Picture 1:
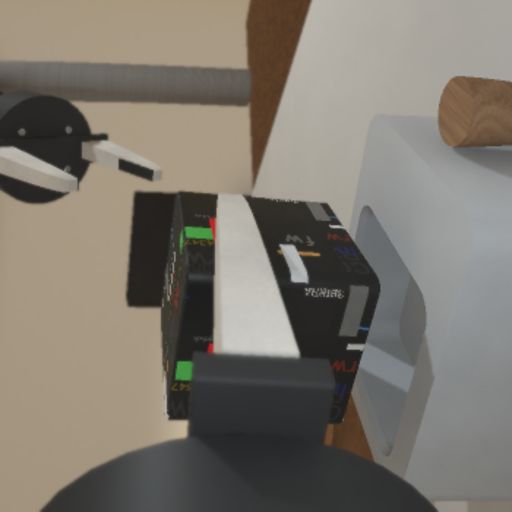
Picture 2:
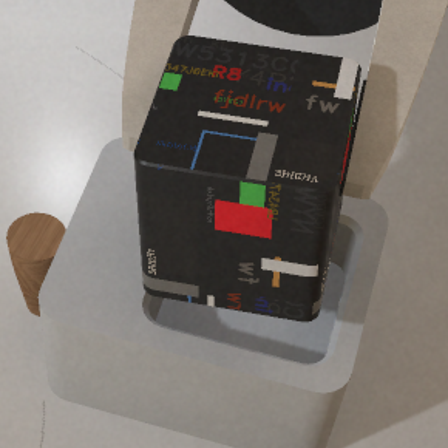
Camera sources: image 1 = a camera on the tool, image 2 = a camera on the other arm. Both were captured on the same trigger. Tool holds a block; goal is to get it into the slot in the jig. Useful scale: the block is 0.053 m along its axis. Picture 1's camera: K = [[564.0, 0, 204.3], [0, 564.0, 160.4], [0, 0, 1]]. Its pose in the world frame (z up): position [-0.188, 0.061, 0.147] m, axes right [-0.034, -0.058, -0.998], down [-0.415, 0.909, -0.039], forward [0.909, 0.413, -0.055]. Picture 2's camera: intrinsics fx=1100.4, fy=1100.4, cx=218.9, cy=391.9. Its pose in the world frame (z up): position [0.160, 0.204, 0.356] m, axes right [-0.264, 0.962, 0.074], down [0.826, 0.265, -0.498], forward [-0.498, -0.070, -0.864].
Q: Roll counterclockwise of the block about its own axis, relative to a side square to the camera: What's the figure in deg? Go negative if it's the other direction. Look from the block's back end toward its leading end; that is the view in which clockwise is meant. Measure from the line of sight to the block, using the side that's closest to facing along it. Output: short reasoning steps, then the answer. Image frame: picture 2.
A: Across its leading end, its midline runs from [163, 230] to [328, 258]
Square to the camera, that would run from [161, 240] to [329, 247]
So it's rolled about 9° clockwise
Answer: -9
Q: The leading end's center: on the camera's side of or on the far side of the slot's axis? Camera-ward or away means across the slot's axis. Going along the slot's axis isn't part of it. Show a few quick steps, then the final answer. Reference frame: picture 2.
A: Picture 2: leading end at [245, 244], slot at [256, 268]
Picture 1: leading end at [332, 305], slot at [374, 321]
Let g be the gap along the axis, d the offset away from picture 2's camera, and s the offset to the right in picture 2
s ≈ -4.5 mm
In picture 2 it looks 6.6 mm out along the axis: 0.6 g + 0.8 d + 0.01 s = 6.6
In picture 1 it looks 12.5 mm out along the axis: 0.94 g - 0.28 d + 0.18 s = 12.5
Solving: g = 13.6 mm, d = -1.9 mm
Answer: camera's side
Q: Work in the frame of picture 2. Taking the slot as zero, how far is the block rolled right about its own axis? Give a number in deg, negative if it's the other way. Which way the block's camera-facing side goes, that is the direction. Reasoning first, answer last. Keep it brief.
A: Across its leading end, its midline runs from [163, 230] to [328, 258]
Matched to the slot, that would run from [164, 227] to [327, 261]
So it's rolled about 3° right
Answer: 3
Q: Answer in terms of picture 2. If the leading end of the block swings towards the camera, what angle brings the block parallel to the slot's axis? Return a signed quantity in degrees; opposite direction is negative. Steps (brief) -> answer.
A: Leading end at [245, 244]
50 mm back along its center line: [251, 115]
If it were straight, that would be at [263, 126]
The difference has a component of 9.5 px away from the camera
At about 2.82 px/mm, that's 9.5 / 2.82 = 3.4 mm
Its back end leans asin(3.4 / 50) = 4° that way, so its leading end points towards the camera
Answer: -4
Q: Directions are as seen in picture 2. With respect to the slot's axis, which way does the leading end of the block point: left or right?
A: right
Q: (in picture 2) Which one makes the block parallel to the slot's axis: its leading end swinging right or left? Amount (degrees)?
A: 4° left
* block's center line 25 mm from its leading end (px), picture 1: [257, 301]
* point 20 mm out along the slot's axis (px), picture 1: [313, 320]
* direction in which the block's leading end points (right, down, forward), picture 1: [0.99, 0.09, 0.14]
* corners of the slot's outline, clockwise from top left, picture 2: [194, 180], [361, 224], [323, 365], [143, 316]
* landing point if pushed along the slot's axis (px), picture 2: [241, 271]
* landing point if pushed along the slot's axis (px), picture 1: [374, 306]
